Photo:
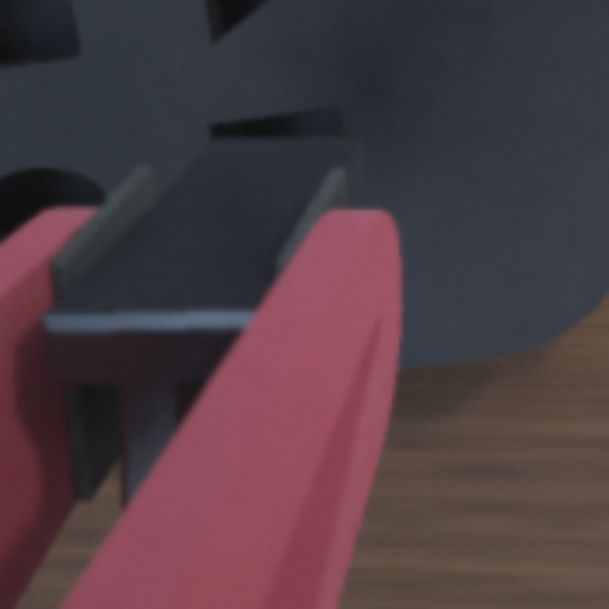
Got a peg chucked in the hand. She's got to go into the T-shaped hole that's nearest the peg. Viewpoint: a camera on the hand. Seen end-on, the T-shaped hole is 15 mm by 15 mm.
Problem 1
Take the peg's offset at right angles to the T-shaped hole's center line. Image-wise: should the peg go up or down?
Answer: Down
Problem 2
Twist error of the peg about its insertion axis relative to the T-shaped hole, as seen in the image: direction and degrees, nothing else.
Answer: clockwise 9°
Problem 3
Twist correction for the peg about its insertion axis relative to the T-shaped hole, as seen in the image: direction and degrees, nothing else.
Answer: counterclockwise 9°
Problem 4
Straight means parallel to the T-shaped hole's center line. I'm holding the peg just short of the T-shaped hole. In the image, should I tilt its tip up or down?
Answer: Up
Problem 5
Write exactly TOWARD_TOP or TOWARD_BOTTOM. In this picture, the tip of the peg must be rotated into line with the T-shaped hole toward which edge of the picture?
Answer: TOWARD_TOP
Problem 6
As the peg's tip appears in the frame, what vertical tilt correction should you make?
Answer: Tip tilted up
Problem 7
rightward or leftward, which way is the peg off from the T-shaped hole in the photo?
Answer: rightward
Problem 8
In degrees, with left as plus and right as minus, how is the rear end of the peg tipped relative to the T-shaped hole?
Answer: -5°
